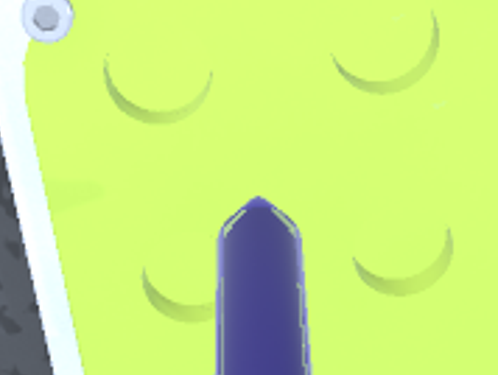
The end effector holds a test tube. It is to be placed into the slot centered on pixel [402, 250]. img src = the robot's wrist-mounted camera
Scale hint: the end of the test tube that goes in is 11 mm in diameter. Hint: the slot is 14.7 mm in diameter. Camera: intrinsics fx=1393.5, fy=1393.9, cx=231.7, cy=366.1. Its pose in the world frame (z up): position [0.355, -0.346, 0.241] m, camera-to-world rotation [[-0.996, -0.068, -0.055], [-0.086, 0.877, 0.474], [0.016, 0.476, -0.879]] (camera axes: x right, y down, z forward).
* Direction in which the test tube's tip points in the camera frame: [0.00, -0.60, 0.80]

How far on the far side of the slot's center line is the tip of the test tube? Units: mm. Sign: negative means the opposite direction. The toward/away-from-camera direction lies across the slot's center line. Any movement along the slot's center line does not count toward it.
-15.7

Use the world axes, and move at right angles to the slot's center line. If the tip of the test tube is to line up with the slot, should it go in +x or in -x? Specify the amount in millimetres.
-x, 22.3 mm

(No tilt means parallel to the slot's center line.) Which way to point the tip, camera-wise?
Away from the camera.

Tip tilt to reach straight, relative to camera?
7.9° away from the camera.
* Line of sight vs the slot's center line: 24.9 deg
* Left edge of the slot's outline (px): x=353, y=261
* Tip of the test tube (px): x=258, y=205

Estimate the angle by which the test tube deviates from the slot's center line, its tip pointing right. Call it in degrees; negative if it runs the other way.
2.7

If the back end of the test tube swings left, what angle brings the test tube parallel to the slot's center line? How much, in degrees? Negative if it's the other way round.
-2.7
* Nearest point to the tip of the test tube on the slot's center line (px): x=411, y=280
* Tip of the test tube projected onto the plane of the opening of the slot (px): x=255, y=178

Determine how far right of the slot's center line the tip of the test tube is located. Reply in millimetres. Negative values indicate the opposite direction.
-18.4

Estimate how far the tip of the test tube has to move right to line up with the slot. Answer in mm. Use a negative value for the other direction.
18.4

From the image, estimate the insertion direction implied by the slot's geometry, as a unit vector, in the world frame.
[0.00, 0.00, -1.00]

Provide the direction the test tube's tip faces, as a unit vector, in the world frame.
[0.00, -0.14, -0.99]
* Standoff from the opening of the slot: 10.2 mm
